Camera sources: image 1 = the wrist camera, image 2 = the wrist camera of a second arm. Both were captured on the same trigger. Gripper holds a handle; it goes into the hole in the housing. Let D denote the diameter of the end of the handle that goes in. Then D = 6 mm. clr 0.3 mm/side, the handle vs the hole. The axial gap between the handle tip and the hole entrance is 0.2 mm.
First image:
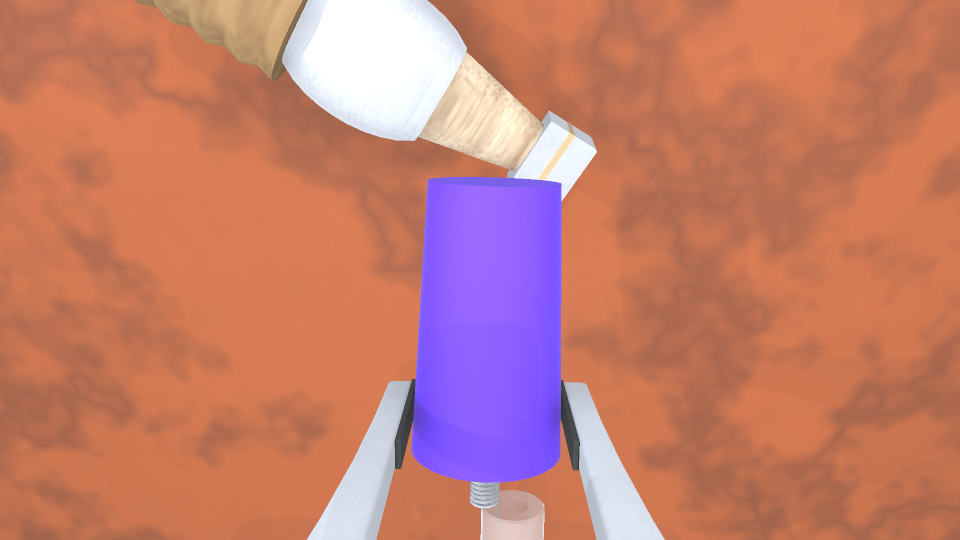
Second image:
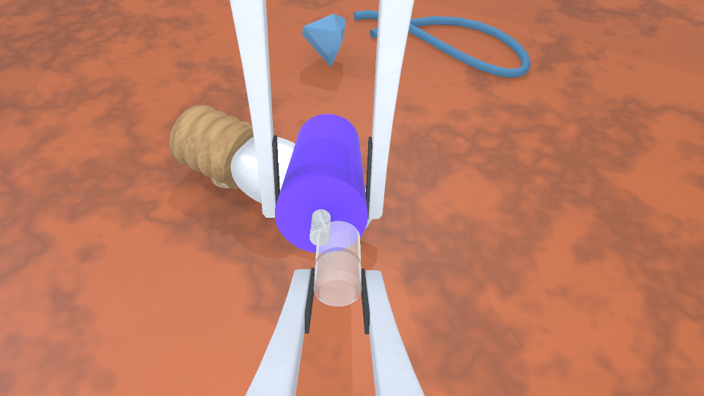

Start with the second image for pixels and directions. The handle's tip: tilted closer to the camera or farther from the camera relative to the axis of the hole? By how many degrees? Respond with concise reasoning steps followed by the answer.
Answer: Tip at (319, 238)
50 mm back along its center line: (326, 159)
If it were straight, that would be at (324, 157)
The difference has a component of 1.8 px farther from the camera
At about 2.32 px/mm, that's 1.8 / 2.32 = 0.8 mm
Its tail end leans asin(0.8 / 50) = 1° that way, so its tip points closer to the camera
=> 1 deg closer

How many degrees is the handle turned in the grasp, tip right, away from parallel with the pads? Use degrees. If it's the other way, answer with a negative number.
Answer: -1

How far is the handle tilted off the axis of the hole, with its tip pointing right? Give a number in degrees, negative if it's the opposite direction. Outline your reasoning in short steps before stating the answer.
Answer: Tip at (319, 238)
50 mm back along its center line: (326, 159)
If it were straight, that would be at (324, 157)
The difference has a component of 2.0 px right
At about 2.65 px/mm, that's 2.0 / 2.65 = 0.8 mm
Its tail end leans asin(0.8 / 50) = 1° that way, so its tip points left
=> -1
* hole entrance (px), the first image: (512, 504)
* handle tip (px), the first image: (484, 501)
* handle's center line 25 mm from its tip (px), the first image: (488, 383)
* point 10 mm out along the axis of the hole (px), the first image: (514, 458)
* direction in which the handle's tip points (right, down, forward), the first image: [-0.03, 0.98, 0.19]
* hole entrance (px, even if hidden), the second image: (338, 237)
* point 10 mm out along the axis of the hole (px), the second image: (339, 218)
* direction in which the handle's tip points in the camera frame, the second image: [0.00, 0.53, -0.85]
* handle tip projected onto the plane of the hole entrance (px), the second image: (319, 238)
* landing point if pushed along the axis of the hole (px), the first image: (484, 502)

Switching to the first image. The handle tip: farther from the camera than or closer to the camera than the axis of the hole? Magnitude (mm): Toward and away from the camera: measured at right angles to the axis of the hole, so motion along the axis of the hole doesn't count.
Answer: 0.5 mm farther
